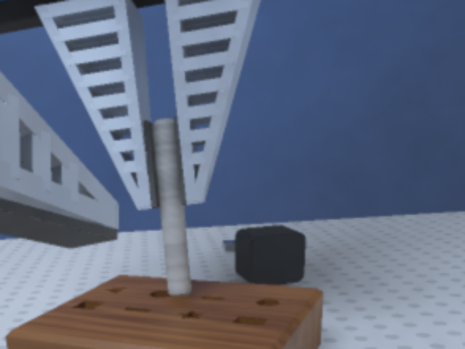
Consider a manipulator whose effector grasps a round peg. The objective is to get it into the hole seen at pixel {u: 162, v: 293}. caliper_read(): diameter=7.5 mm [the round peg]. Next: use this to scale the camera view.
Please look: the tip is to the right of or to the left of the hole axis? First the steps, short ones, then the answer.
Tip at (180, 296), hole at (162, 293)
Gap along the axis ≈ 0.5 mm
Pushed straight in, it lands at (180, 297)
Its miss has a component of 17.9 px to the right
Scale that way ≈ 3.04 px/mm
Offset = 17.9 / 3.04 = 5.9 mm
Answer: Right

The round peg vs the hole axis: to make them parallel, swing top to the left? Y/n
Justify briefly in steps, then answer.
Tip at (180, 296)
50 mm back along its center line: (165, 132)
If it were straight, that would be at (174, 130)
The difference has a component of 9.0 px to the left
At about 3.38 px/mm, that's 9.0 / 3.38 = 2.7 mm
Its top leans asin(2.7 / 50) = 3° that way, so its tip points to the right
Answer: No

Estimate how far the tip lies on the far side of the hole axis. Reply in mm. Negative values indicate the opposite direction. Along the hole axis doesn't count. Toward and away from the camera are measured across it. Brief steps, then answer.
Tip at (180, 296), hole at (162, 293)
Gap along the axis ≈ 0.5 mm
Pushed straight in, it lands at (180, 297)
Its miss has a component of 4.5 px nearer to the camera
Scale that way ≈ 0.86 px/mm
Offset = 4.5 / 0.86 = 5.2 mm
Answer: -5.2

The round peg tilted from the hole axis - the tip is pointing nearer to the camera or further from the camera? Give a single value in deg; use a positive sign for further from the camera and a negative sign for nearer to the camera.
-7

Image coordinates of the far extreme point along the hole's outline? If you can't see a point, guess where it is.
(162, 290)

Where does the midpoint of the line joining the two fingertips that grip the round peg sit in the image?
(171, 205)

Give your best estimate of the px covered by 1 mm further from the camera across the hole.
0.8

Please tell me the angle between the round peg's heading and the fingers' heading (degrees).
0°

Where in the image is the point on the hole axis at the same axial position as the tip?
(162, 292)
